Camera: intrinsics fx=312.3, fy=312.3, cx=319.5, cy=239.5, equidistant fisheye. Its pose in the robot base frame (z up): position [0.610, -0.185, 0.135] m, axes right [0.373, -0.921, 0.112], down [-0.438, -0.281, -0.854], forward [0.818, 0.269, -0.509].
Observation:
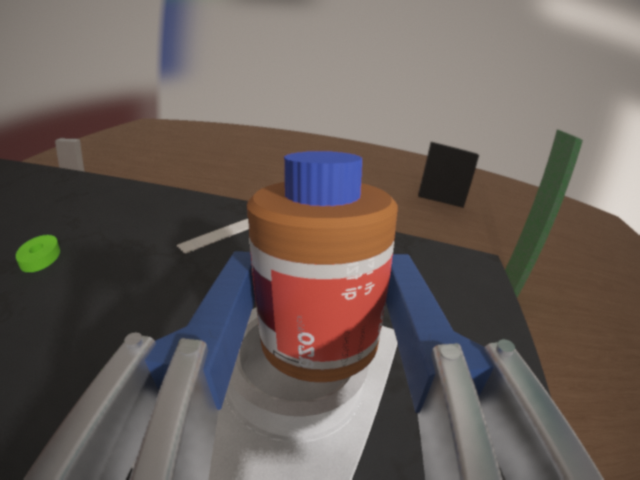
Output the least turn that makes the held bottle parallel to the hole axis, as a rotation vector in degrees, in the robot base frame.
[8, -4, 0]
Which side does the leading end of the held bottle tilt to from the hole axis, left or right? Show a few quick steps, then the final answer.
Leading end at (319, 341)
50 mm back along its center line: (321, 226)
If it were straight, that would be at (337, 235)
The difference has a component of 16.6 px left
At about 3.14 px/mm, that's 16.6 / 3.14 = 5.3 mm
Its tail end leans asin(5.3 / 50) = 6° that way, so its leading end points right
So: right
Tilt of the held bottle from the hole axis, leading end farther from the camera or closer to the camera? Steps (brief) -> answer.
If it were straight, the held bottle would be seen about 41° from end-on
It's seen about 47° from end-on
Its tail end leans 47 - 41 = 6° farther from the camera, so its leading end points closer to the camera
So: closer
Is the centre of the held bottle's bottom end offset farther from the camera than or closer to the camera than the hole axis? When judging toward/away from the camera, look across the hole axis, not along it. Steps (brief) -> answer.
Leading end at (319, 341), hole at (295, 350)
Gap along the axis ≈ 12.0 mm
Pushed straight in, it lands at (316, 359)
Its miss has a component of 5.6 px closer to the camera
Scale that way ≈ 1.76 px/mm
Offset = 5.6 / 1.76 = 3.2 mm
So: closer
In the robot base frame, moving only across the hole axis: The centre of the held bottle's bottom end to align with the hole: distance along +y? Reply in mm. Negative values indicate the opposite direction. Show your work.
Move right ≈ -9.5 mm, along [0.31, -0.95, 0.00]
Move farther from the camera ≈ 3.2 mm, along [0.95, 0.31, 0.00]
y: -9.5 × -0.95 + 3.2 × 0.31 = 10.0 mm
So: 10.0
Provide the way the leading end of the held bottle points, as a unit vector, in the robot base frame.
[-0.07, -0.13, -0.99]
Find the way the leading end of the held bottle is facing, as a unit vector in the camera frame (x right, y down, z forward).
[-0.01, 0.91, 0.41]
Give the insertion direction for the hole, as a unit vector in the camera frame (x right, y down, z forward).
[-0.11, 0.85, 0.51]
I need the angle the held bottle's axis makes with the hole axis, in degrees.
9
